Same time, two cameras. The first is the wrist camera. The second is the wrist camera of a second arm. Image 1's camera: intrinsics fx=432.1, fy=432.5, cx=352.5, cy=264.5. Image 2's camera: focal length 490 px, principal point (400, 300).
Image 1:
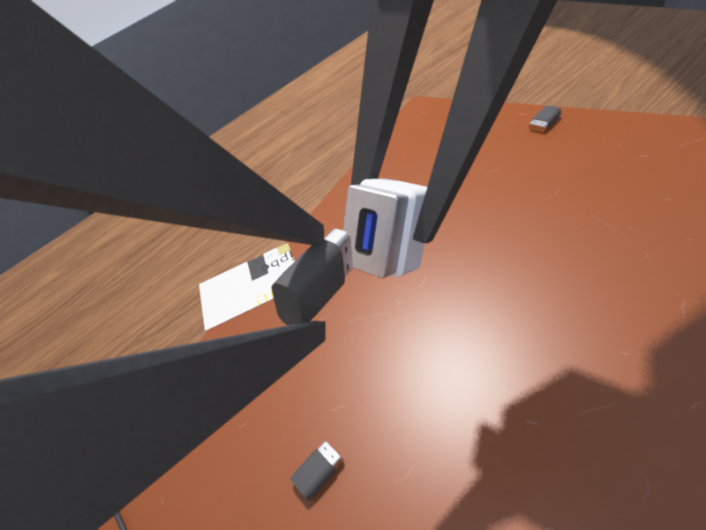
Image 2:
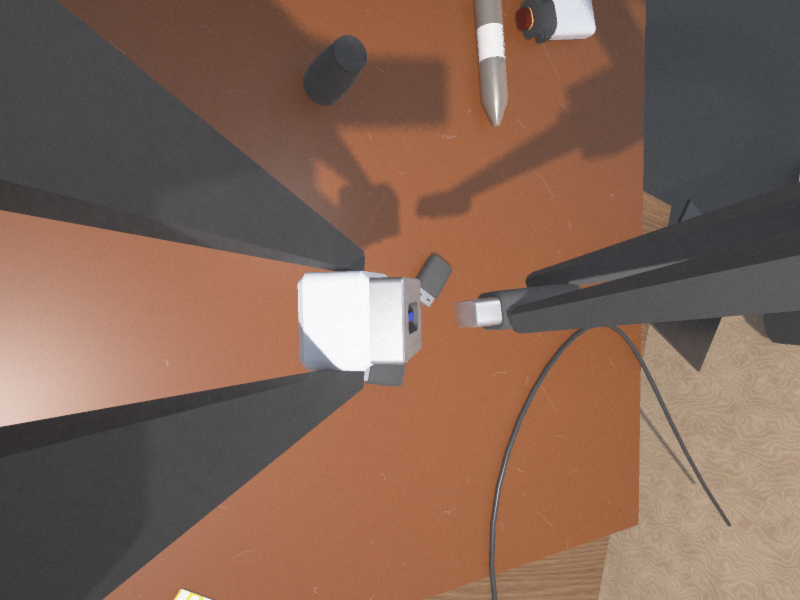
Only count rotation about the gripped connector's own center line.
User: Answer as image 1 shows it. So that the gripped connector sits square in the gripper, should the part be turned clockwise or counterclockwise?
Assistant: counterclockwise
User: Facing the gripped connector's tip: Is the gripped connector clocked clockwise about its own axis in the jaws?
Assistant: no
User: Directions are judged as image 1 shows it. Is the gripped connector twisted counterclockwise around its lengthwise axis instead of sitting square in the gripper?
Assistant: no
